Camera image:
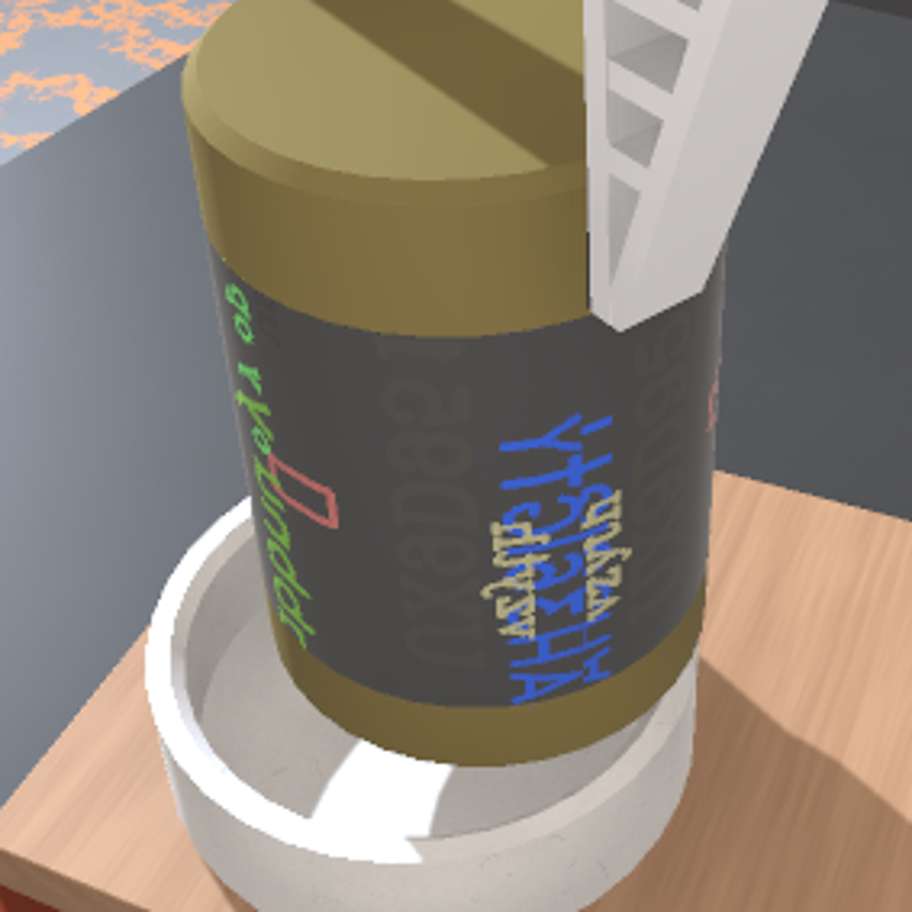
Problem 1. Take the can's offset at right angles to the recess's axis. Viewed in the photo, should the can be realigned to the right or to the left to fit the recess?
Left

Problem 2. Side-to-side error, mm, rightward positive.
10.0 mm

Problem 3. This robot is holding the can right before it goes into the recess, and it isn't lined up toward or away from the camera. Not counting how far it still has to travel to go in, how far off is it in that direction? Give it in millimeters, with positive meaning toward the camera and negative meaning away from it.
-3.6 mm

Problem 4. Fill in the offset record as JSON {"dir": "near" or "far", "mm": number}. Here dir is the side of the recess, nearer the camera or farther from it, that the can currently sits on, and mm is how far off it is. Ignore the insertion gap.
{"dir": "far", "mm": 3.6}
